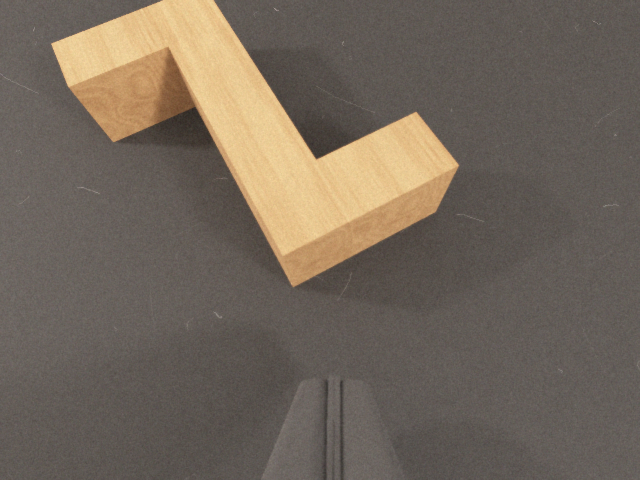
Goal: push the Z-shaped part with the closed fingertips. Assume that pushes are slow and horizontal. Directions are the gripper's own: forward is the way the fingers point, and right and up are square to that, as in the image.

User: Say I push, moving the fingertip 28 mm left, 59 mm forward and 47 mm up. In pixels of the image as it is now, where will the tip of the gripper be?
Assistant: [258, 171]

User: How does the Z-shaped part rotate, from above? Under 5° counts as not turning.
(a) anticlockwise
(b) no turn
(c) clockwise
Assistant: b

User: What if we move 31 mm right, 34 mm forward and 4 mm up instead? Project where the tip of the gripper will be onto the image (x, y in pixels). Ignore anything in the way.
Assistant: [423, 311]

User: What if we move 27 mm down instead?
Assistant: [333, 454]

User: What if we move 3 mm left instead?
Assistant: [324, 394]

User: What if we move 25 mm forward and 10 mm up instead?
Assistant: [334, 311]

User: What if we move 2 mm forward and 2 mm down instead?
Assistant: [334, 393]
